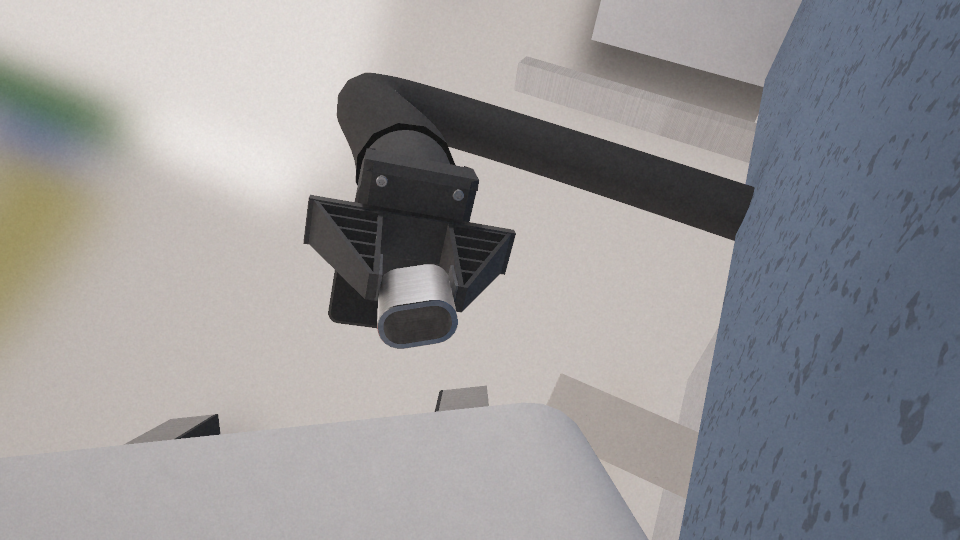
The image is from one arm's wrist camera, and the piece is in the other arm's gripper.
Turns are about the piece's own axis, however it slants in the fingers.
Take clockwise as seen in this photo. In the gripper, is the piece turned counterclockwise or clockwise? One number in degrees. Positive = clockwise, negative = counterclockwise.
-19

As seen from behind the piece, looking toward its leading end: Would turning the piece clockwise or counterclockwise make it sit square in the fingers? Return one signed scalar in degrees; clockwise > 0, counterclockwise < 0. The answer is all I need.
-19

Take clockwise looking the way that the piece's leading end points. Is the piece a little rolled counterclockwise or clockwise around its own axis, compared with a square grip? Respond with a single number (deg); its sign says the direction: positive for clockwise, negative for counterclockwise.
+19
